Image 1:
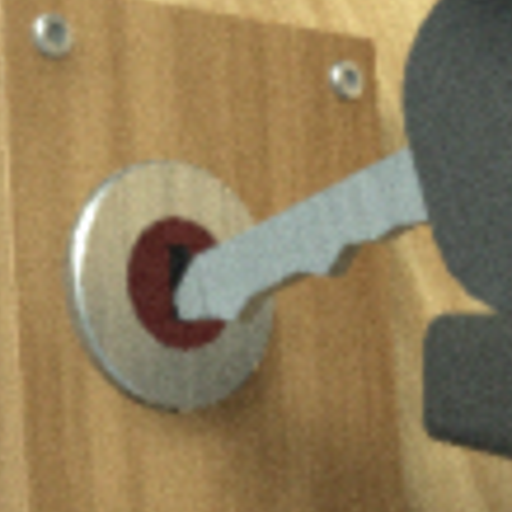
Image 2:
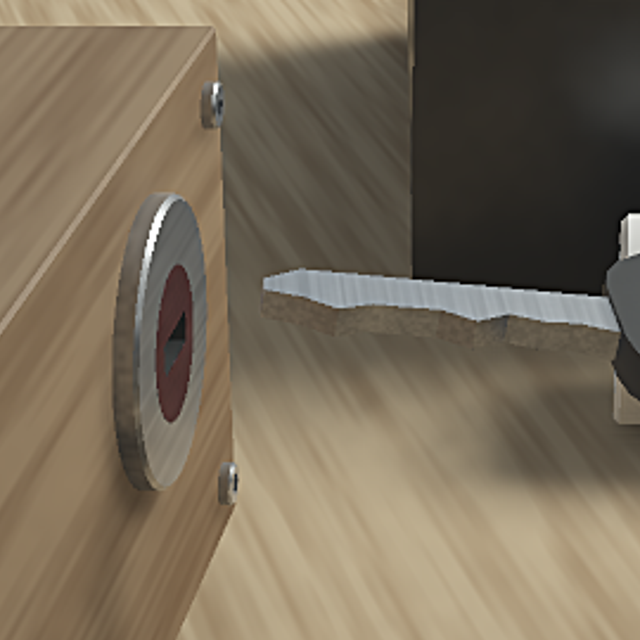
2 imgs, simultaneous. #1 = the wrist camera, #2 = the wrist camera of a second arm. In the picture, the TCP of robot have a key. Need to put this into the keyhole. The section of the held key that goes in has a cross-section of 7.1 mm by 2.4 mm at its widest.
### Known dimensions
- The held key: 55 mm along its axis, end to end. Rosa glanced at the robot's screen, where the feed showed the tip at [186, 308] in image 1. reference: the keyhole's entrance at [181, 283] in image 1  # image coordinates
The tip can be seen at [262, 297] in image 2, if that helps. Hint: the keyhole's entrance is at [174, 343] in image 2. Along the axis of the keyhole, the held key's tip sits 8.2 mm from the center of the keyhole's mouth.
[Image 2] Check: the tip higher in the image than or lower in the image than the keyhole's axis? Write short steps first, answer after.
Tip at [262, 297], keyhole at [174, 343]
Gap along the axis ≈ 8.2 mm
Pushed straight in, it lands at [160, 294]
Its miss has a component of 49.0 px toward the top of the picture
Scale that way ≈ 12.38 px/mm
Offset = 49.0 / 12.38 = 4.0 mm
=> Higher
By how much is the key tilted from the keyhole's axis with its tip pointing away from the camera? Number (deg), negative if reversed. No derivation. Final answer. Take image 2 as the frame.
-16
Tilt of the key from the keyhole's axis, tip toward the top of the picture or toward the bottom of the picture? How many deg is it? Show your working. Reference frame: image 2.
Tip at [262, 297]
20 mm back along its center line: [517, 321]
If it were straight, that would be at [522, 306]
The difference has a component of 14.4 px toward the bottom of the picture
At about 13.06 px/mm, that's 14.4 / 13.06 = 1.1 mm
Its back end leans asin(1.1 / 20) = 3° that way, so its tip points toward the top of the picture
=> 3° up
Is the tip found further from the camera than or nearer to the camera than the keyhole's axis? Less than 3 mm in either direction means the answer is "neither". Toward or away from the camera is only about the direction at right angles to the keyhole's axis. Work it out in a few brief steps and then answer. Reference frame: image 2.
Image 2: tip at [262, 297], keyhole at [174, 343]
Image 1: tip at [186, 308], keyhole at [181, 283]
Let g be the gap along the axis, d the offset away from image 2's camera, and s the offset downward in image 2
s ≈ -4.0 mm
In image 2 it looks 6.6 mm out along the axis: 0.97 g + 0.23 d = 6.6
In image 1 it looks 2.3 mm across the axis (down is positive): -0.8 d + 0.6 s = 2.3
Solving: g = 8.2 mm, d = -5.9 mm
=> Nearer
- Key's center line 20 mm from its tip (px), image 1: [359, 223]
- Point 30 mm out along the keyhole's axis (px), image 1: [407, 230]
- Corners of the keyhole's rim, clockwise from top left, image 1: [167, 244], [190, 245], [195, 322], [171, 322]
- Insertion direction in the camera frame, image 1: [-0.58, 0.08, 0.81]
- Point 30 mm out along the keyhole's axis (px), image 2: [549, 359]
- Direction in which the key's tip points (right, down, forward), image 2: [-0.99, -0.10, 0.05]
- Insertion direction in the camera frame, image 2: [-0.94, -0.07, 0.33]
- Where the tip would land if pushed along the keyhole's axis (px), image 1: [133, 320]
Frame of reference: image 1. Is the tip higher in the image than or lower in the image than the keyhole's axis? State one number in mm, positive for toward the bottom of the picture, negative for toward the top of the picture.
+2.3
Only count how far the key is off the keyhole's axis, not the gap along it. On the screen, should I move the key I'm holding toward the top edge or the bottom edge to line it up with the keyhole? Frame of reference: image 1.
top
